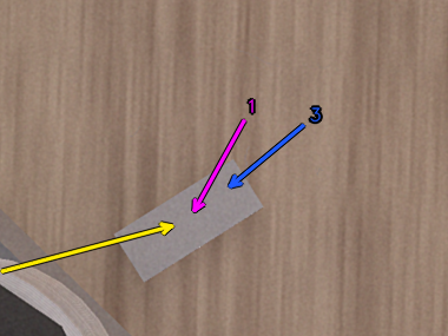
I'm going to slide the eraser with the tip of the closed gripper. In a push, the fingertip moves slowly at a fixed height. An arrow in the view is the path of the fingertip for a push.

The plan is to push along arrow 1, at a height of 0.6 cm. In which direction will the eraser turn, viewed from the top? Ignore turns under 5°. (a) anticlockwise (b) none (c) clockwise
c
